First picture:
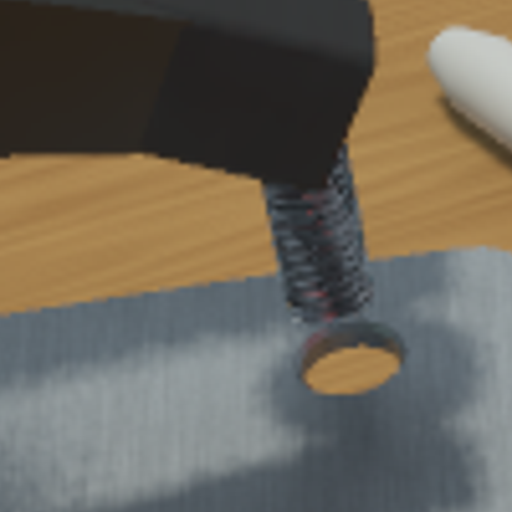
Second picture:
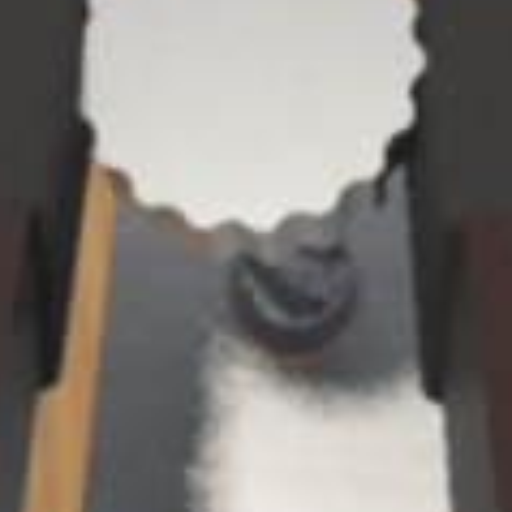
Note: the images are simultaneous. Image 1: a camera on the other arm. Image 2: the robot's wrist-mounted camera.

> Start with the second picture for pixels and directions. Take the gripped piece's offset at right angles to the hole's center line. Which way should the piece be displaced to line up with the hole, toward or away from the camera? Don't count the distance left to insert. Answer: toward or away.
away

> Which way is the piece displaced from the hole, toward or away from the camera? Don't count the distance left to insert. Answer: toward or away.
toward

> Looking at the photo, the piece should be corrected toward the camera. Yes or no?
No

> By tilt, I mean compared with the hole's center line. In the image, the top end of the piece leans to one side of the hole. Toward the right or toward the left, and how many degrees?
Toward the left, 4°

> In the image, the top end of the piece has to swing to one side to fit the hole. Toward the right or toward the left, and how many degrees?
Toward the right, 4°

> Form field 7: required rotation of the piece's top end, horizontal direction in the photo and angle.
Right, 4°
